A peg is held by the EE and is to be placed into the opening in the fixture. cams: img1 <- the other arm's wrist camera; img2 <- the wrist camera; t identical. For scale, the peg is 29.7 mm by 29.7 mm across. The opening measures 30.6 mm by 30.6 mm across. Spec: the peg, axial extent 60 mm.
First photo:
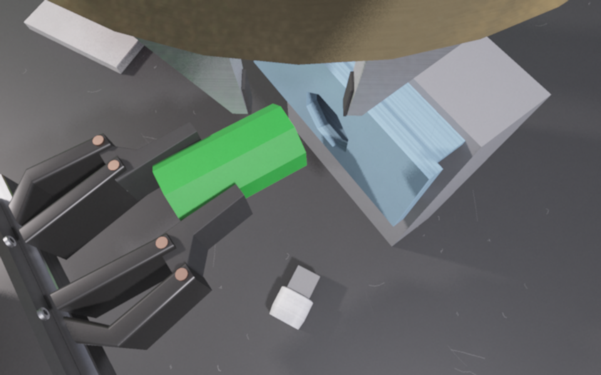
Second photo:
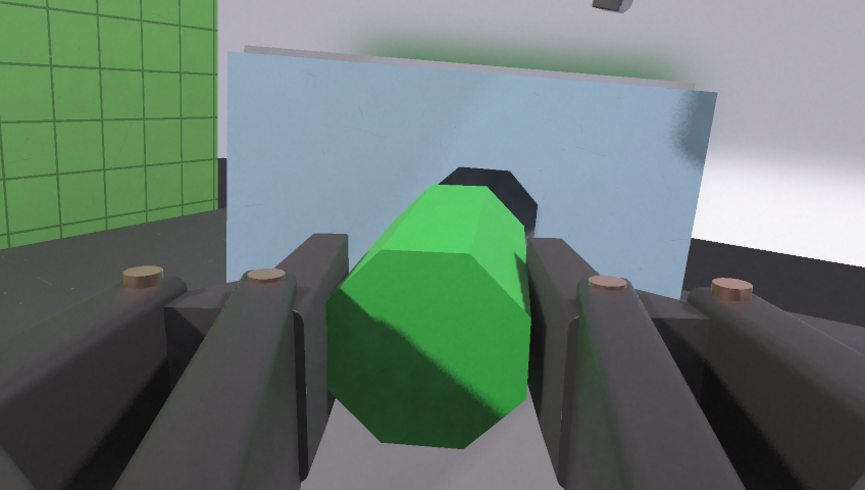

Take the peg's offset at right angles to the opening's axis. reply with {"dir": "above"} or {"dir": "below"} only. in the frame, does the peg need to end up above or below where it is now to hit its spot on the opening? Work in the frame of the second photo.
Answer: {"dir": "above"}

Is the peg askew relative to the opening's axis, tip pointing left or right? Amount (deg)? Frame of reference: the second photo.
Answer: Right, 6 deg

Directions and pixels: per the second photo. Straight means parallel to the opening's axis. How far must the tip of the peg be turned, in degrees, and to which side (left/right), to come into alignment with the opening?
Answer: 6 degrees, left

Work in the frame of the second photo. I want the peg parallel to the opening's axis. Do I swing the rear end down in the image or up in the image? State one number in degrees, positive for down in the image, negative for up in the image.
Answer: 0
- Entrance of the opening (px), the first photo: (326,122)
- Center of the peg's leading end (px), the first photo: (289,134)
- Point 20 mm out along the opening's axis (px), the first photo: (291,145)
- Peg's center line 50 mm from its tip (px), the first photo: (190,186)
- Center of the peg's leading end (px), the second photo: (457,249)
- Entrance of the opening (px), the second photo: (478,228)
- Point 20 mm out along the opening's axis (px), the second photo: (483,248)
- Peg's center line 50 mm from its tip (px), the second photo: (431,328)
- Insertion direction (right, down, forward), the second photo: [0.01, -0.25, 0.97]
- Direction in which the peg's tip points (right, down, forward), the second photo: [0.12, -0.24, 0.96]
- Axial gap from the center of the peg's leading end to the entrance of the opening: 16.7 mm
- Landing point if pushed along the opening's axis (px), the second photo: (455,232)
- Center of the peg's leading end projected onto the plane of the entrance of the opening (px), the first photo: (318,115)

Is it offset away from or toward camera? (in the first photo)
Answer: Away

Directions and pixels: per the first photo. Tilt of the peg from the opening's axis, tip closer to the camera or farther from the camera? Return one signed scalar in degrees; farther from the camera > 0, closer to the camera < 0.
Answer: -2

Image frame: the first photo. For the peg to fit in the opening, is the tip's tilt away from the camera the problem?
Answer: No
